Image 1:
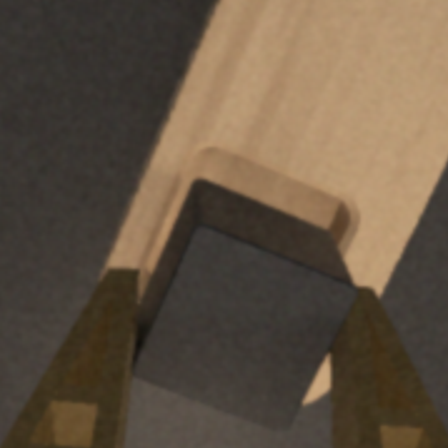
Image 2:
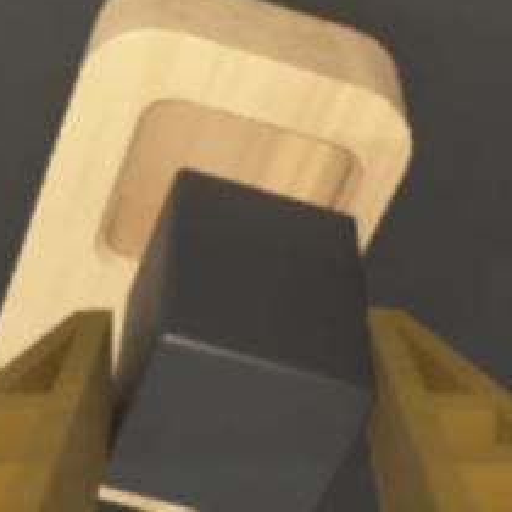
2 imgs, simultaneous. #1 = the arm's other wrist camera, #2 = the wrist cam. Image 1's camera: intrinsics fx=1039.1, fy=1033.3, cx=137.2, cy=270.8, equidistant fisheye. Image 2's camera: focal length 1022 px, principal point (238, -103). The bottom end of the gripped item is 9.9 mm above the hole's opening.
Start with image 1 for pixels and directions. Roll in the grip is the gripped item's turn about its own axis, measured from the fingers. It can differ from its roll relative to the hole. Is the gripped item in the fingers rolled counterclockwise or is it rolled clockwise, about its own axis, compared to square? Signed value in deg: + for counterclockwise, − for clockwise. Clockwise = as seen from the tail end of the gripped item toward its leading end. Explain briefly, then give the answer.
Across its leading end, its midline runs from (167, 243) to (301, 297)
Square in the fingers, that would run from (162, 265) to (307, 275)
So it's rolled about 19° clockwise
So: -19
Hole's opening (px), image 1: (245, 251)
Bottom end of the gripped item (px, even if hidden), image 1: (235, 270)
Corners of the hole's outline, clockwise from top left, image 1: (200, 141), (359, 208), (287, 354), (134, 294)
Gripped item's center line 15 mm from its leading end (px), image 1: (239, 301)
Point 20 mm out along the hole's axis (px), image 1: (252, 289)
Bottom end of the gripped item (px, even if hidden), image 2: (239, 258)
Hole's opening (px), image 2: (225, 210)
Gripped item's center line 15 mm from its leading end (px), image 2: (236, 348)
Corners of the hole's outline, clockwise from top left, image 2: (155, 99), (361, 160), (287, 310), (97, 258)
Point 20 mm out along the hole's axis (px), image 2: (219, 318)
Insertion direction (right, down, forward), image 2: [0.03, -0.41, 0.91]
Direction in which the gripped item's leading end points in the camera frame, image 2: [0.03, -0.41, 0.91]
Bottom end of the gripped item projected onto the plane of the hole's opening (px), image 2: (241, 208)
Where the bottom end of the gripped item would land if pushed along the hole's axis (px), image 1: (232, 252)
